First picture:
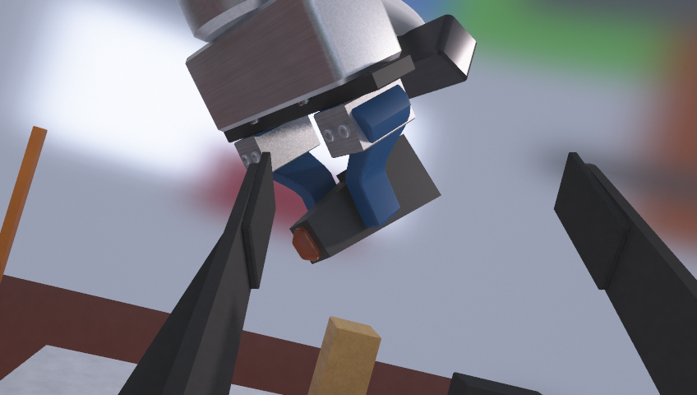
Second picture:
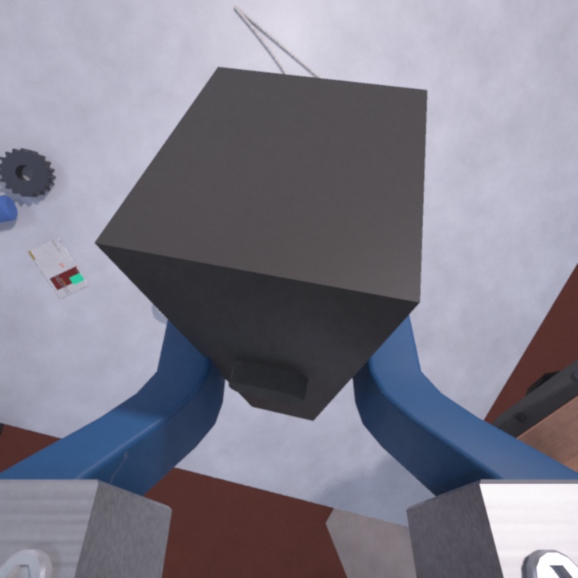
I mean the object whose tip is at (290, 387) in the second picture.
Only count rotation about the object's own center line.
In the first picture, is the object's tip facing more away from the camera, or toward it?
Toward

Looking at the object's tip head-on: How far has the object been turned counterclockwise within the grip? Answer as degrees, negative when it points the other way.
13

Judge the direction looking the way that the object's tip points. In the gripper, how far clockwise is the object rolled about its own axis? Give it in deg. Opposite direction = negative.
13

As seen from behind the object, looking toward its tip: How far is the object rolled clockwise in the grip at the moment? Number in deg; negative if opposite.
13

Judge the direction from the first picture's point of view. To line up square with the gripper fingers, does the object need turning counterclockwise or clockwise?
Clockwise
